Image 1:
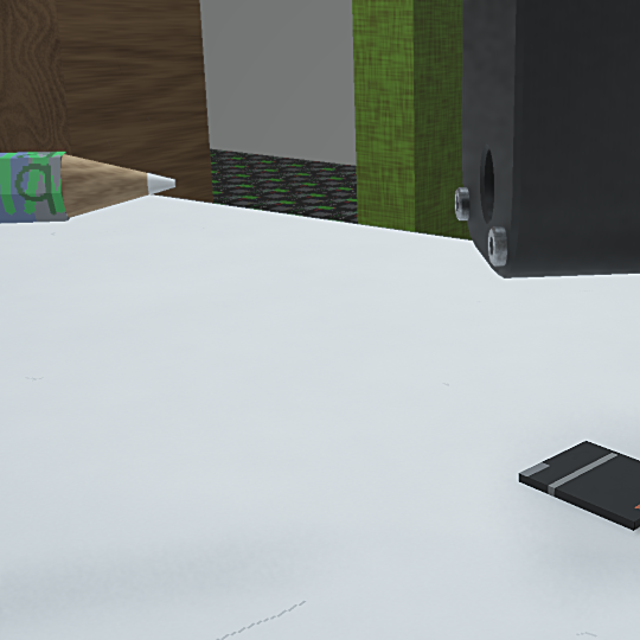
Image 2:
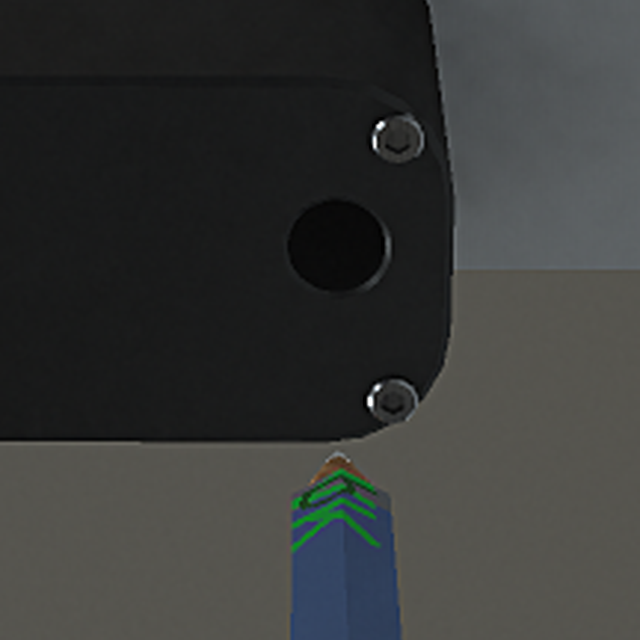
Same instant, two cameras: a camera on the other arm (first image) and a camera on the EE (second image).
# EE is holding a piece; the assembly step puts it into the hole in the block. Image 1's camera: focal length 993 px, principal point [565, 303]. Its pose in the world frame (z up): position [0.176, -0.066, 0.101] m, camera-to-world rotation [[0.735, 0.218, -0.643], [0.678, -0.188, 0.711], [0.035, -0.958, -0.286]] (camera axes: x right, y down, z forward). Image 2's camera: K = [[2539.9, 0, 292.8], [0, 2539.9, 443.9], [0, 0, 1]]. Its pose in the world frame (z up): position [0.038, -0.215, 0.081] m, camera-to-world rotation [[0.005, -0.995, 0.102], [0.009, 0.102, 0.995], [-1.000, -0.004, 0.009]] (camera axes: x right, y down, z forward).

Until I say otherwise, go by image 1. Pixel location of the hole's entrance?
[486, 184]
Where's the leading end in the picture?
[175, 183]
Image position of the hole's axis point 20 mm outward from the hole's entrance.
[329, 186]
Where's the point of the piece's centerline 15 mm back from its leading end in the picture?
[39, 186]
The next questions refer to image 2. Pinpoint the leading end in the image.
[337, 456]
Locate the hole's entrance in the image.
[336, 248]
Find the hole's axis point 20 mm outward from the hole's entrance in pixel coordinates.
[337, 334]
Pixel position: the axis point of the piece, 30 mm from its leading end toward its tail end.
[344, 629]
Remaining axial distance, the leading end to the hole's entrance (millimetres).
38.4 mm
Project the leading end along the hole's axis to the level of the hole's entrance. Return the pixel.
[335, 274]
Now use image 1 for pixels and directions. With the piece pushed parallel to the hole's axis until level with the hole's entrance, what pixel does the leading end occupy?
[483, 180]
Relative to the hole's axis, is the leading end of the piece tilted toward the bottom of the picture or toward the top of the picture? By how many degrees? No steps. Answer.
up, 1°
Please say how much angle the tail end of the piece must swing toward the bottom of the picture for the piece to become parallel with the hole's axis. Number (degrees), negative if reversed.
-1
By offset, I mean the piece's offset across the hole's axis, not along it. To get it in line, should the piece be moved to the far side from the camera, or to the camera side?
To the camera side, 2.6 mm.
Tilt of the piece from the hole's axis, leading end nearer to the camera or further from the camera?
further
